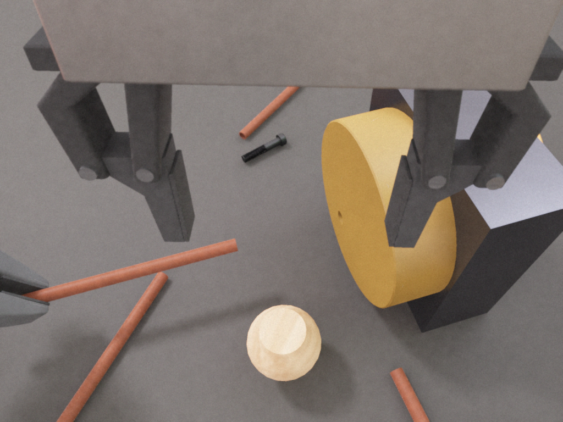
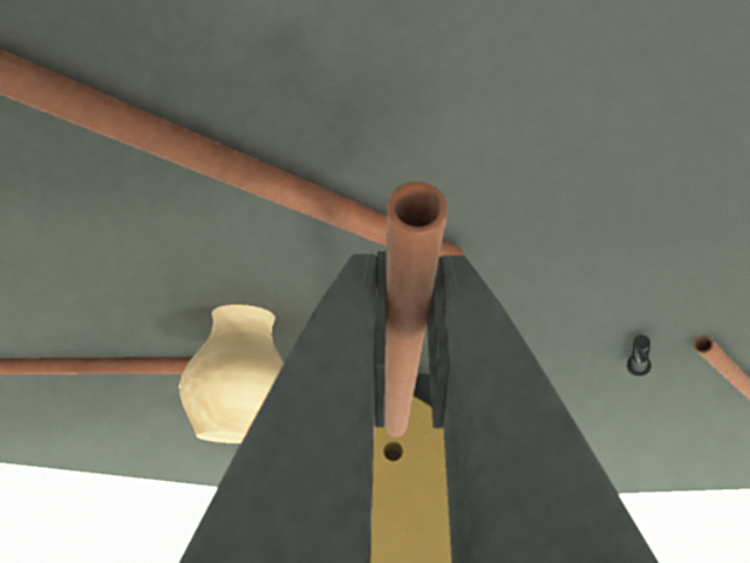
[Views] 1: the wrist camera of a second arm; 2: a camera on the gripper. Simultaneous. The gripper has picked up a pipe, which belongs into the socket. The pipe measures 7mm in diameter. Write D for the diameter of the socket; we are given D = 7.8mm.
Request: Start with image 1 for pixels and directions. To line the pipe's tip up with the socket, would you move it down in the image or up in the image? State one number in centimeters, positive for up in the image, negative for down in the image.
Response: 0.0
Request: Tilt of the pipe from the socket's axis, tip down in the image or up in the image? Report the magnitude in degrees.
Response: 0 degrees
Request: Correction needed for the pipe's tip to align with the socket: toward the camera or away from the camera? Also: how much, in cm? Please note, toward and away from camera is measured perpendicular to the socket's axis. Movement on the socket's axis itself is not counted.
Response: Away, 0.1 cm
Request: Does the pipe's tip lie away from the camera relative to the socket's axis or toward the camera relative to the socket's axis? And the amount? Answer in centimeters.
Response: Toward, 0.1 cm
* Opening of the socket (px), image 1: (340,217)
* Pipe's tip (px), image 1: (236,244)
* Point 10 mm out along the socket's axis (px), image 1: (323,222)
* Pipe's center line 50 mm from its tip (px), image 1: (143,269)
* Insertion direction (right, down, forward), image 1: [0.96, -0.25, 0.12]
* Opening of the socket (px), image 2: (393,451)
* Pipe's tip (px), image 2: (395,425)
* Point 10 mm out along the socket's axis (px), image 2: (393,447)
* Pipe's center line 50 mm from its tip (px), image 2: (399,388)
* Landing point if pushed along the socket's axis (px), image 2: (393,452)
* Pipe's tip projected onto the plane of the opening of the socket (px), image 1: (340,216)
